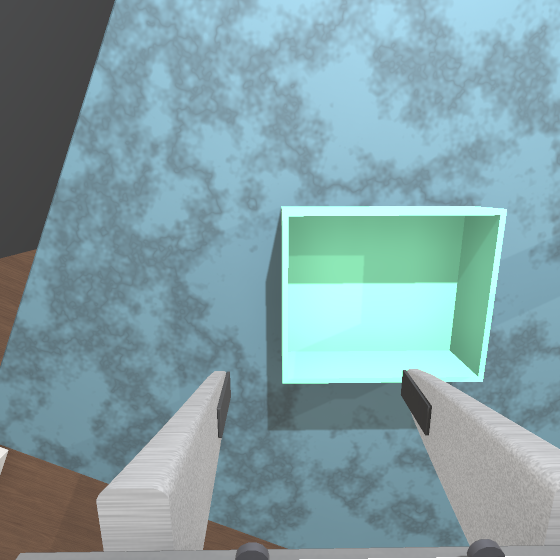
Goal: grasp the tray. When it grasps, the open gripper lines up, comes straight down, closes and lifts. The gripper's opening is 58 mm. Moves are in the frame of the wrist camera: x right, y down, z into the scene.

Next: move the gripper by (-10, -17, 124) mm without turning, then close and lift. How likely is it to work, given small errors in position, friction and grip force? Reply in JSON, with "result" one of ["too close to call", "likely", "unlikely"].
{"result": "unlikely"}
